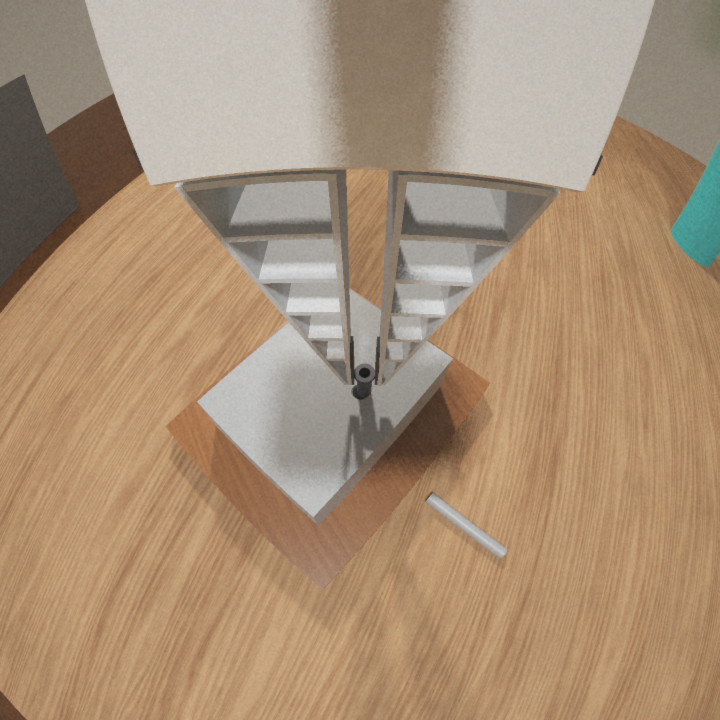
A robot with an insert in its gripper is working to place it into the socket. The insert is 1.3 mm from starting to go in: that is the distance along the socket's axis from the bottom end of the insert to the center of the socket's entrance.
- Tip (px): [364, 390]
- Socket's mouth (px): [359, 392]
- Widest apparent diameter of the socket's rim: 15 px
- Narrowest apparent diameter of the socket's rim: 13 px
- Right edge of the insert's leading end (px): [371, 391]
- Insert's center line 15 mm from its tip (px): [364, 374]
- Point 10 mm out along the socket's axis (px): [360, 381]
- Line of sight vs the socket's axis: 28 deg
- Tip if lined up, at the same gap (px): [360, 390]
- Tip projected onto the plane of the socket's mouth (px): [364, 392]

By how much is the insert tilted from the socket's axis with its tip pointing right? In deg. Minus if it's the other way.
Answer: 2

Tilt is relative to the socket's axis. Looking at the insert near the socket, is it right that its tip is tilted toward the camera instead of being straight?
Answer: No

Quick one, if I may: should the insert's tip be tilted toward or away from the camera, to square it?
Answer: Toward

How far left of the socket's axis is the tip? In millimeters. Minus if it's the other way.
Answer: -2
